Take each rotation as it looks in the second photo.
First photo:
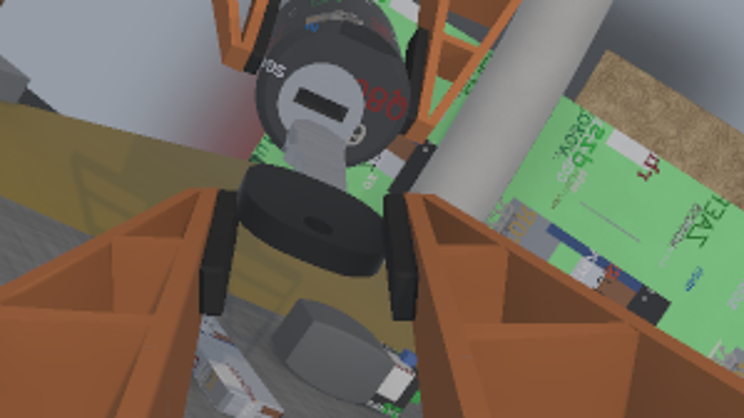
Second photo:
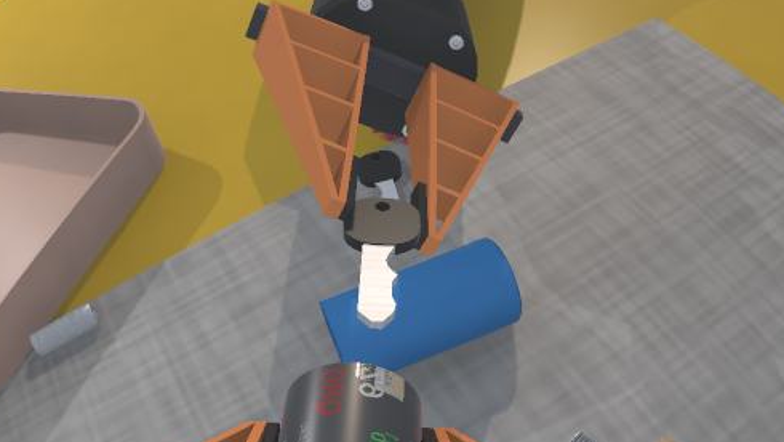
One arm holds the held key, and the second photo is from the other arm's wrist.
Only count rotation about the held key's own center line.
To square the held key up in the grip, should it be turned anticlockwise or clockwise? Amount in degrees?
clockwise, 22°

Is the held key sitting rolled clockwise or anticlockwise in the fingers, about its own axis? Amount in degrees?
anticlockwise, 22°
